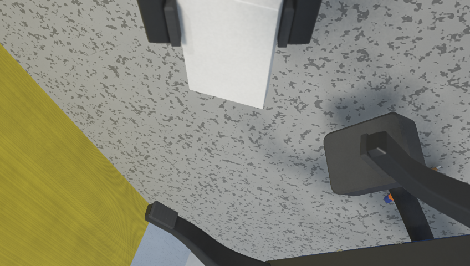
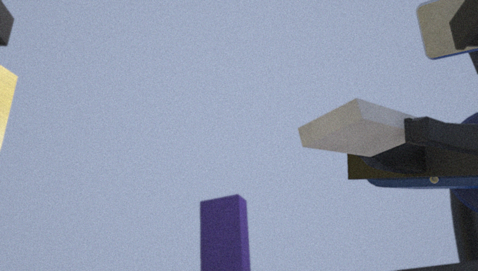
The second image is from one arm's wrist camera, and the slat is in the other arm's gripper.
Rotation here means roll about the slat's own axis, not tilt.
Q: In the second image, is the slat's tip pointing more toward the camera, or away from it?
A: Toward
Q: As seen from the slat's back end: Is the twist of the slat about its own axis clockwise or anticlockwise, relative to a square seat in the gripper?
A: Clockwise
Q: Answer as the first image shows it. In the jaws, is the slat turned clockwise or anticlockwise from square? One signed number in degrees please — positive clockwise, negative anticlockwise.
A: +17
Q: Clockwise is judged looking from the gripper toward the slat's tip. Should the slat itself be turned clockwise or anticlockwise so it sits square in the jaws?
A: Anticlockwise
